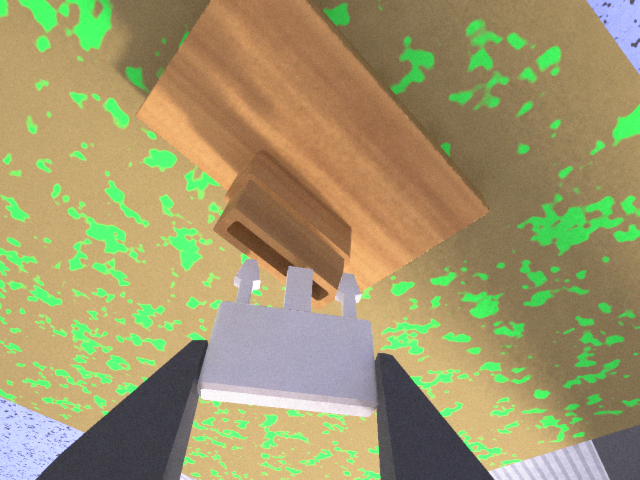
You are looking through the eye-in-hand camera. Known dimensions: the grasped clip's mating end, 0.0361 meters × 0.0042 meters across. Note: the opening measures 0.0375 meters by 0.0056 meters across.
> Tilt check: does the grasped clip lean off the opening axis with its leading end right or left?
Left
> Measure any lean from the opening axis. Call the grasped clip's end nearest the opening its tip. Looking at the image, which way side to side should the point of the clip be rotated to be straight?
Right
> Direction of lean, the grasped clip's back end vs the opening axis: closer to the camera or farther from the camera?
Farther
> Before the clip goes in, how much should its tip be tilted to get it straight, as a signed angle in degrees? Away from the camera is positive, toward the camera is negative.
+5°
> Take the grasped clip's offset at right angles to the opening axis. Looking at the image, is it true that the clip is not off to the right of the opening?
No
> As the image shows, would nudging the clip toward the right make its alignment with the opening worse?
Yes
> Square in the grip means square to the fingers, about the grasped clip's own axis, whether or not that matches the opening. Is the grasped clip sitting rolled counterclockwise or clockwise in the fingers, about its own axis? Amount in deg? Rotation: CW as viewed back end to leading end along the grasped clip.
5 degrees clockwise
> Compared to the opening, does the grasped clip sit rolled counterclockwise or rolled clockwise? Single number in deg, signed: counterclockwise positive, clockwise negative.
33
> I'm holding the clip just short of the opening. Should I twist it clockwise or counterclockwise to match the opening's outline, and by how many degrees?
Clockwise, 33 degrees.
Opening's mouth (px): [280, 263]
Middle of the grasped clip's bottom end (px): [299, 271]
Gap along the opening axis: 1.9 mm
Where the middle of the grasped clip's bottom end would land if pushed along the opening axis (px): [300, 266]
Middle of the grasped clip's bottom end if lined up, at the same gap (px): [278, 267]
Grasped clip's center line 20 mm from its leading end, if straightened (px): [288, 322]
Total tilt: 8 degrees
